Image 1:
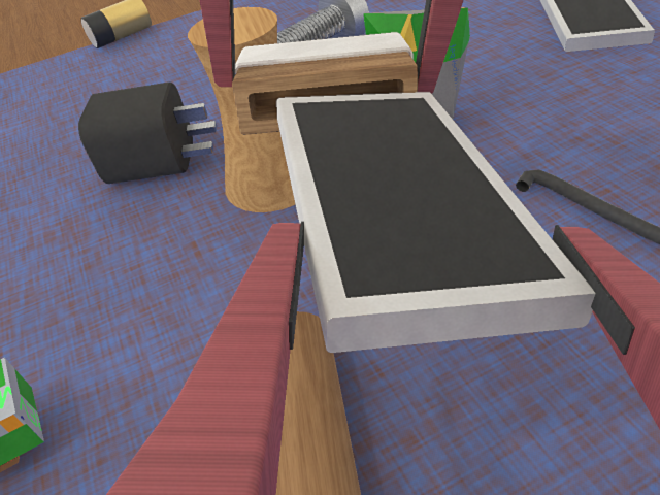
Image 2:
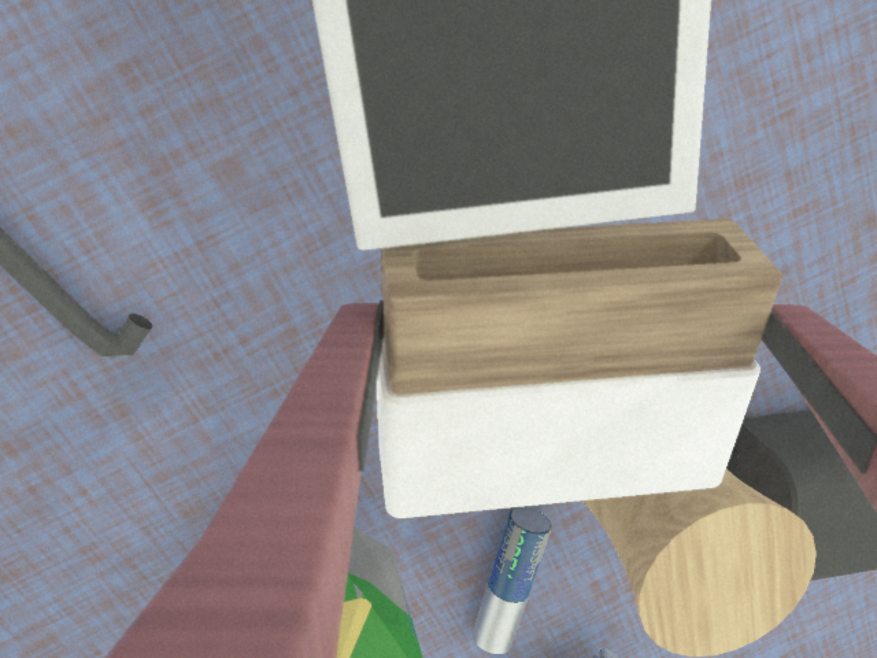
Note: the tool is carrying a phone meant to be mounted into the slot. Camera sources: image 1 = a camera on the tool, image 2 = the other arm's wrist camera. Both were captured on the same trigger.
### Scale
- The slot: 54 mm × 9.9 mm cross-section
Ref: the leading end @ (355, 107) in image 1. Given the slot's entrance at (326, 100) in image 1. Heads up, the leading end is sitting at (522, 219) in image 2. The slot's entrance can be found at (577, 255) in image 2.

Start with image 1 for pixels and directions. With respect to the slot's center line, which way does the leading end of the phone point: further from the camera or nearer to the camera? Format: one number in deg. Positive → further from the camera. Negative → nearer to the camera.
-6
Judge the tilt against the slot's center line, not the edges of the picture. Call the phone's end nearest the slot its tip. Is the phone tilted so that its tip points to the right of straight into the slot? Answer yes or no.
no
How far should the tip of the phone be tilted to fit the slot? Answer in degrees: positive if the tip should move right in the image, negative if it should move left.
+6°
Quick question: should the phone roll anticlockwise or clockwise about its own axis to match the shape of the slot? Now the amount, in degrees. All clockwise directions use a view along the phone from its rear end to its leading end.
anticlockwise, 6 degrees
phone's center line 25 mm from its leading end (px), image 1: (370, 138)
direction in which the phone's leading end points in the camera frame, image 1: [-0.16, -0.57, 0.80]
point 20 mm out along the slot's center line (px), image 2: (594, 140)
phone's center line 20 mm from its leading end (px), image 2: (515, 94)
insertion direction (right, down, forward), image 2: [-0.02, 0.80, 0.60]
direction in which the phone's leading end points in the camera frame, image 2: [0.11, 0.84, 0.53]
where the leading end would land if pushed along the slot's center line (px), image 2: (519, 253)
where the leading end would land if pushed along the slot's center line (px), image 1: (353, 102)
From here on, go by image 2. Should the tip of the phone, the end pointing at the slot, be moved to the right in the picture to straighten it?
No
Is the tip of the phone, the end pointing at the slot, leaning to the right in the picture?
Yes
